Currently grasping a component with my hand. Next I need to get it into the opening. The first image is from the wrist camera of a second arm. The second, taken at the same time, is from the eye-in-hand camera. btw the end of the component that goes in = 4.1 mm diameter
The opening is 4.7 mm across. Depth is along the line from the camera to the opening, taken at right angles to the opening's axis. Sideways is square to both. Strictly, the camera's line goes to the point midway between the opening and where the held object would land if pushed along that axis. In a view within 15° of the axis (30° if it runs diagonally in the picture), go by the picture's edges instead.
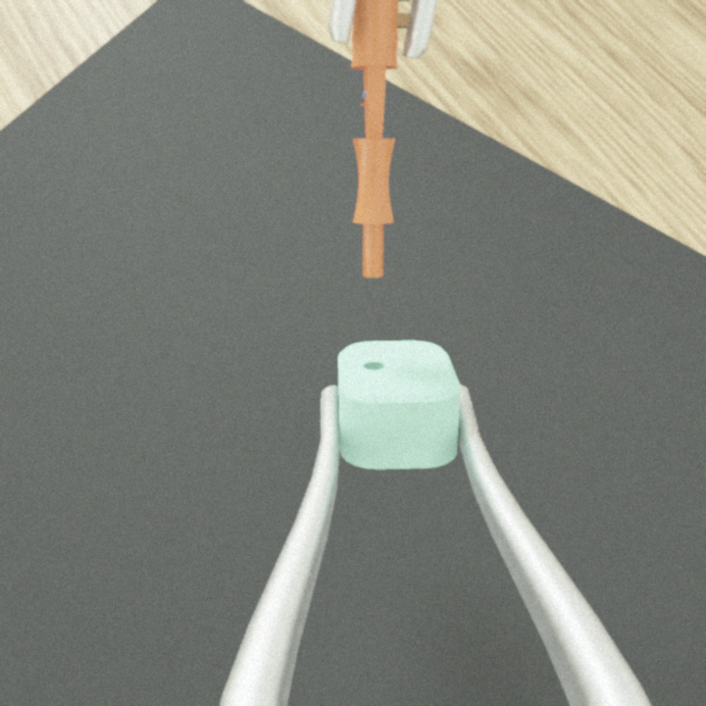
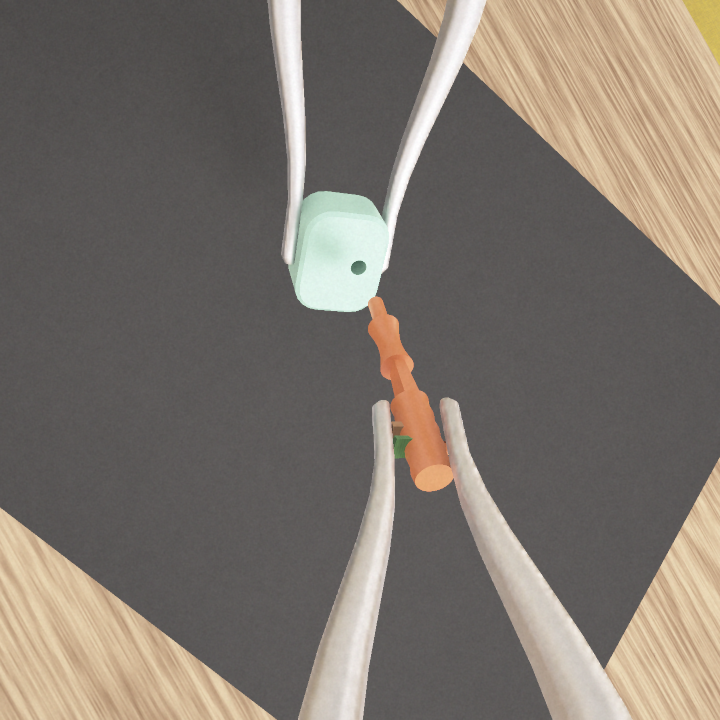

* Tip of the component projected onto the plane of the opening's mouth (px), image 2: (359, 268)
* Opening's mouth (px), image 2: (358, 267)
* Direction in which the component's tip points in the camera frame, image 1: [0.00, 0.96, 0.28]
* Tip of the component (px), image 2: (375, 302)
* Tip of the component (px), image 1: (372, 275)
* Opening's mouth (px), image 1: (374, 365)
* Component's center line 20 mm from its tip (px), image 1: (373, 175)
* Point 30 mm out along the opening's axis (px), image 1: (374, 227)
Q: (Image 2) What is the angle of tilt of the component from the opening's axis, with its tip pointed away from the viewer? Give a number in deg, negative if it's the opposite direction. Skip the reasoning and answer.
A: -4
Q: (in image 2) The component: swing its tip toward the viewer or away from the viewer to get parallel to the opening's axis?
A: Away
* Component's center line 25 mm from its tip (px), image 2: (395, 362)
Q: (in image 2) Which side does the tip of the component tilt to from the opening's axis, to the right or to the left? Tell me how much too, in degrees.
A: 4° right
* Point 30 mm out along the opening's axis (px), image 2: (383, 321)
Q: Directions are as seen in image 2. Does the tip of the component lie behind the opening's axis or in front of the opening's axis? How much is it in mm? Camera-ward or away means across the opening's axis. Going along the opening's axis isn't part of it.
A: 0.3 mm behind
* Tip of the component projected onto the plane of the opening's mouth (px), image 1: (372, 365)
